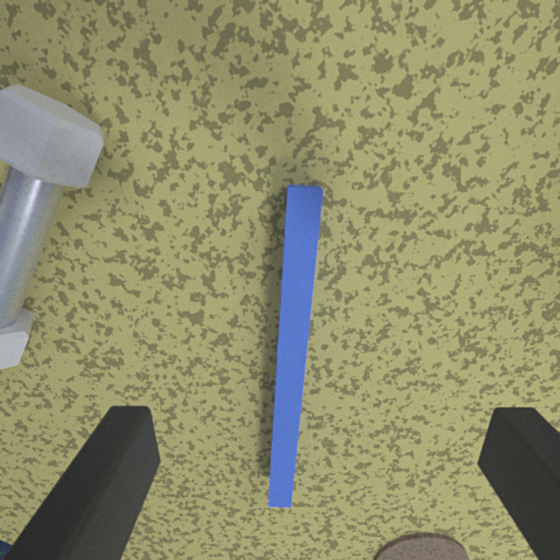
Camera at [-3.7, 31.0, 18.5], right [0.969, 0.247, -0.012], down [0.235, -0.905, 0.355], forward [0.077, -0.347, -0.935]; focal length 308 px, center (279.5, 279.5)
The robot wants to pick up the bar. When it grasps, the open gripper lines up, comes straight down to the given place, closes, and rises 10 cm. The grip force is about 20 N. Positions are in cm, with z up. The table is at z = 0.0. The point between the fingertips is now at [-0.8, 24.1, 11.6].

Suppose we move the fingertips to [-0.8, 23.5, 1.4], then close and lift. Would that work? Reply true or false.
true

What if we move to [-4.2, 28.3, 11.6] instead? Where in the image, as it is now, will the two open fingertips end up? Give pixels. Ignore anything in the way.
[33, 276] and [431, 275]

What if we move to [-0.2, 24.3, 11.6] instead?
[180, 431] and [506, 432]

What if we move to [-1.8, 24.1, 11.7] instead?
[120, 429] and [451, 431]

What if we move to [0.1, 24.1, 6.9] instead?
[217, 350] and [435, 350]

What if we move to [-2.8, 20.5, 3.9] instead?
[166, 360] and [335, 360]

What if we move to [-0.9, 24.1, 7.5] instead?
[191, 352] and [420, 353]

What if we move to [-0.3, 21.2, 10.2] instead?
[175, 461] and [433, 463]

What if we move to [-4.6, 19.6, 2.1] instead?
[146, 348] and [298, 348]
